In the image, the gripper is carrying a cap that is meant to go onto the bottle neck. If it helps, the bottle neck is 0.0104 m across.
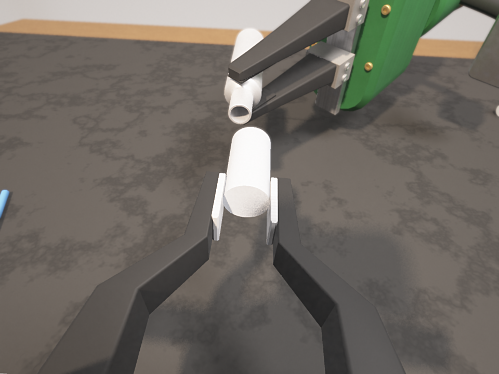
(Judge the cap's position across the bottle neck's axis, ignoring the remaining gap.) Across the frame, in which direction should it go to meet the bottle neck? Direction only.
left

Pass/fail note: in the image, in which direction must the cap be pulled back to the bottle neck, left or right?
Left

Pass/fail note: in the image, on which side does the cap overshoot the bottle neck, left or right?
Right

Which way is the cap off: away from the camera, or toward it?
toward

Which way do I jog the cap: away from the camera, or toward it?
away
